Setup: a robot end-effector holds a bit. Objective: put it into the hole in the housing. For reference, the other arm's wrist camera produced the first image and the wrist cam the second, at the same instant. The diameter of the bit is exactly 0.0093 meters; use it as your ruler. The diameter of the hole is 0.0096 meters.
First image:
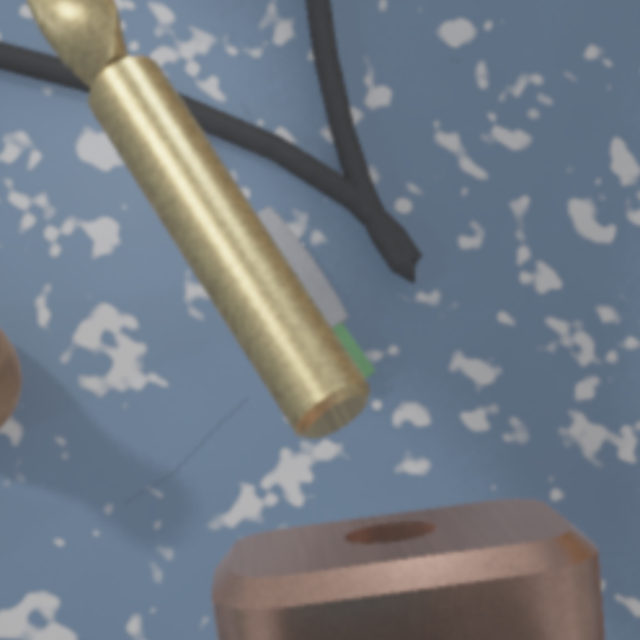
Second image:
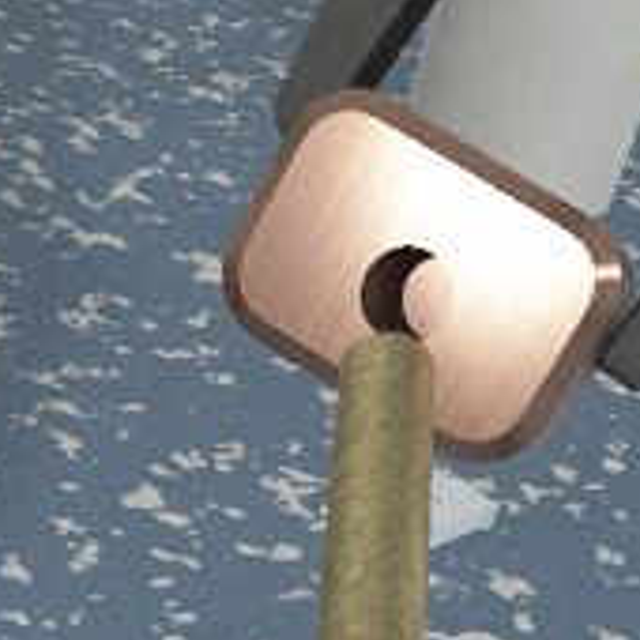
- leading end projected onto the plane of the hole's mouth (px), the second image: [407, 365]
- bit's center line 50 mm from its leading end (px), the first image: [110, 65]
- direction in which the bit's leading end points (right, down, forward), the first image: [0.51, 0.83, -0.23]
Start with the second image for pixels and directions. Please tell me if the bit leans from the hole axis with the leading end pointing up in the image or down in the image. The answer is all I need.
up
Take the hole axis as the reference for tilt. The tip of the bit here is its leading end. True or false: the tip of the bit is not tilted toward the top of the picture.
False
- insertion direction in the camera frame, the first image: [0.13, 0.96, 0.25]
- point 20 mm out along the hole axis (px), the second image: [371, 290]
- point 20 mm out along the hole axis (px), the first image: [367, 336]
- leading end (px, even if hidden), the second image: [387, 366]
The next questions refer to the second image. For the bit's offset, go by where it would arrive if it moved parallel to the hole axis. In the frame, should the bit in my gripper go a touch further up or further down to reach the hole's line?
up
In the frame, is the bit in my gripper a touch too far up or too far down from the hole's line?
down
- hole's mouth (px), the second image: [406, 294]
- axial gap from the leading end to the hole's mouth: 11.7 mm
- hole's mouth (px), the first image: [390, 532]
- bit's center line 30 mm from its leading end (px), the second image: [374, 579]
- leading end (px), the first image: [337, 417]
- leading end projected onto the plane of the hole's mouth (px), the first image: [351, 526]
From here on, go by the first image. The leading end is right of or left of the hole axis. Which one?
left
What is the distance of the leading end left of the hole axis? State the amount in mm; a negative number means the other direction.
4.0
